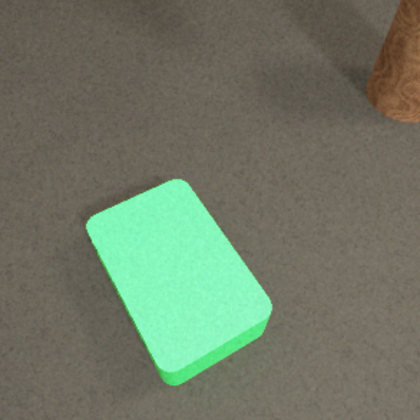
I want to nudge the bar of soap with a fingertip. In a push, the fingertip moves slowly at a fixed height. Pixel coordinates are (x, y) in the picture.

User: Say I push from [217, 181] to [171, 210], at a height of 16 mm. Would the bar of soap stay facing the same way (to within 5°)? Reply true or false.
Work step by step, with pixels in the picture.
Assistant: In the picture, it goes mostly left.
The center of mass is at [175, 275]. Projected to the push's height, it's at [175, 270].
The push's line passes above the center of mass.
Pushing left, above the center of mass, turns it counterclockwise.
Answer: false
